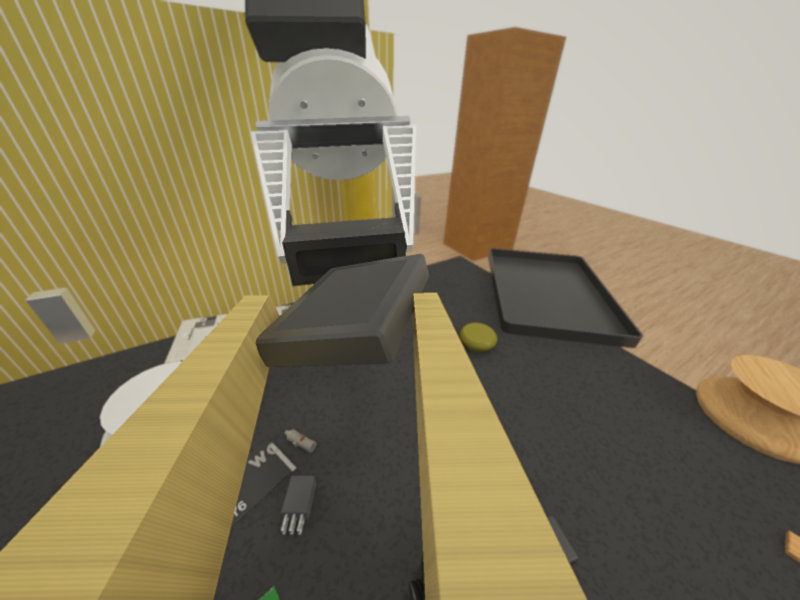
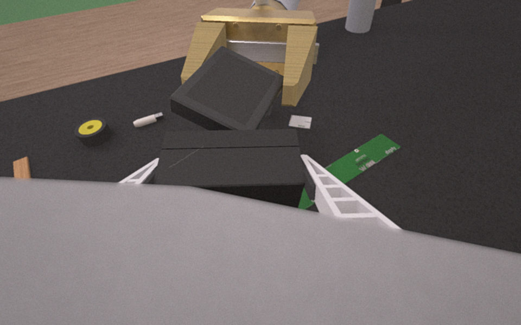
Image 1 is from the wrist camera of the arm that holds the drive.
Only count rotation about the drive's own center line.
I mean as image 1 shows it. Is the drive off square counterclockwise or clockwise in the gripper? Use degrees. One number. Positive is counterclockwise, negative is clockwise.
+15.7

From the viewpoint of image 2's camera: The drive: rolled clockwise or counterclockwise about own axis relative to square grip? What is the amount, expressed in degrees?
Clockwise, 15.7°

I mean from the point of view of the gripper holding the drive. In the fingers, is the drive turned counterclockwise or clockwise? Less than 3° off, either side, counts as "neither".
Counterclockwise
